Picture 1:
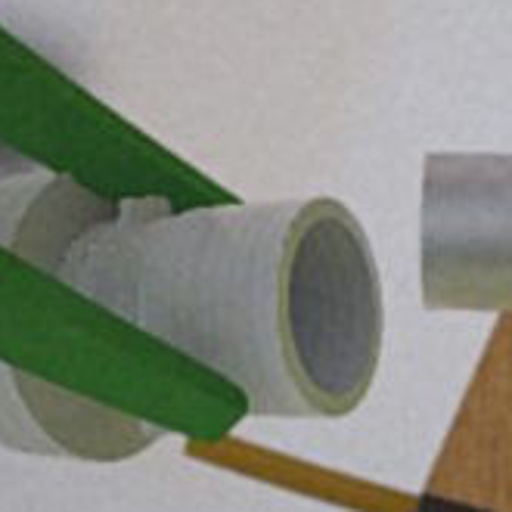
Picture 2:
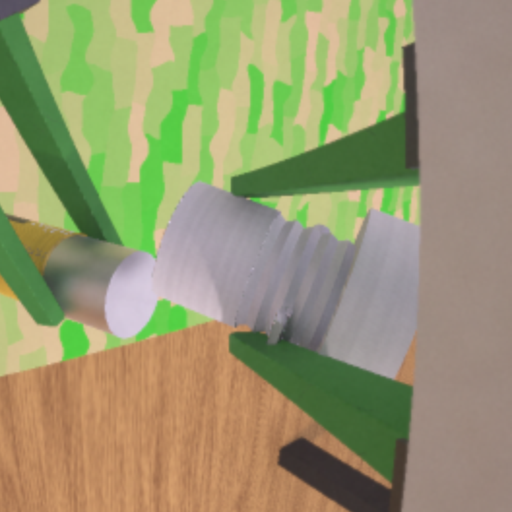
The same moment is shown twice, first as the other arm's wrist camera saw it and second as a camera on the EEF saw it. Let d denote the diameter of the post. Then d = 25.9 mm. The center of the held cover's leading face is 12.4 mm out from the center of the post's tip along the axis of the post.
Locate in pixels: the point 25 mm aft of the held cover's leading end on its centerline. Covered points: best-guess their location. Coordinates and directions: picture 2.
[264, 272]
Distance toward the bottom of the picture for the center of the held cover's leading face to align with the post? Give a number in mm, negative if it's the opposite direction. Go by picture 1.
-12.2
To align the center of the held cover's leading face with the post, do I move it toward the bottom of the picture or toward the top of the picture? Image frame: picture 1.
Up
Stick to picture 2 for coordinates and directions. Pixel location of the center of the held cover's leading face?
[178, 238]
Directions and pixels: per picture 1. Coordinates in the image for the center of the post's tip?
[426, 230]
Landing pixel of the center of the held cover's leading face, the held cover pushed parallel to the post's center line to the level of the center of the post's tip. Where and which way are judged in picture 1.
[418, 309]
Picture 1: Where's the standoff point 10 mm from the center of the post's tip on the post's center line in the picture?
[365, 229]
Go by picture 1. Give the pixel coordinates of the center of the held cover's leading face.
[335, 306]
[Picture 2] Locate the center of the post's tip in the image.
[134, 295]
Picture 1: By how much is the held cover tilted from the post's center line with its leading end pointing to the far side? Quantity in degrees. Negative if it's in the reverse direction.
-19
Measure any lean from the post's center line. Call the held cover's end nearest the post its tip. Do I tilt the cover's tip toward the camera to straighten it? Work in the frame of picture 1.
No.
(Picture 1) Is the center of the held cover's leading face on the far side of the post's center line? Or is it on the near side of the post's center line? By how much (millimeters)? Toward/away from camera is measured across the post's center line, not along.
14.6 mm to the near side
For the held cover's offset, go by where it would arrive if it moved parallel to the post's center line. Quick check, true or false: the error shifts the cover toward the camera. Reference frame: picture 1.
True
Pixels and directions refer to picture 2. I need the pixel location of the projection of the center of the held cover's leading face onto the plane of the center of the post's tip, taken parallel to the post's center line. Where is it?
[142, 230]
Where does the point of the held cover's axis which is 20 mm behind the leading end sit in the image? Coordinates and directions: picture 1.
[225, 310]
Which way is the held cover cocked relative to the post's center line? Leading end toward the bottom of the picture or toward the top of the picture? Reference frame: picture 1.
Up
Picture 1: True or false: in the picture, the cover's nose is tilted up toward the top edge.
True
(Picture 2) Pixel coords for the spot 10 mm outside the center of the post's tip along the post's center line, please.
[162, 303]
